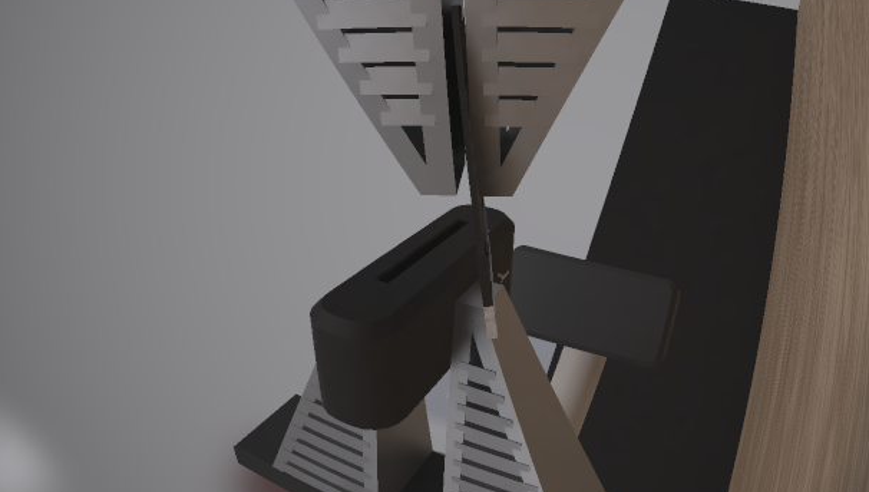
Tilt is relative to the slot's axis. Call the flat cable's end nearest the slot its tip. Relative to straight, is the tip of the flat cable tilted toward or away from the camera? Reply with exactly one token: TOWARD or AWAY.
TOWARD
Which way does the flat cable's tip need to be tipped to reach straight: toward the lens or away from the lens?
Away from the lens, by 3°.
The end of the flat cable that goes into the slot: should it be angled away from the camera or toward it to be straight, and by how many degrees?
Away from the camera, 3°
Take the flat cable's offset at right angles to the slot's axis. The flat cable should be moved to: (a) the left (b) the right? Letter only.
a
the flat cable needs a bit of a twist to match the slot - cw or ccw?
cw
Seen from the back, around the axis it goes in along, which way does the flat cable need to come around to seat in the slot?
Clockwise
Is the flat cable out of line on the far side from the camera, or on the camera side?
On the camera side, 16.7 mm.
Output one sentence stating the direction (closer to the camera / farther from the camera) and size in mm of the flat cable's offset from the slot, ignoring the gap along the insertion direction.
The flat cable is 16.7 mm closer to the camera.
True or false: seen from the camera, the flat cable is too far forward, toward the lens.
True
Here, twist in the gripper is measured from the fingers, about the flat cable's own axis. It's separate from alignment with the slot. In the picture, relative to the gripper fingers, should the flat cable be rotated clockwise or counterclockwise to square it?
It should be rotated clockwise.
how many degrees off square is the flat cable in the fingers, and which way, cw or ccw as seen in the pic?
7° ccw
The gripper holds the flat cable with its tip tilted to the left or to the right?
The tip is tilted to the right.
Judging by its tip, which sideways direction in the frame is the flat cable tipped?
Right
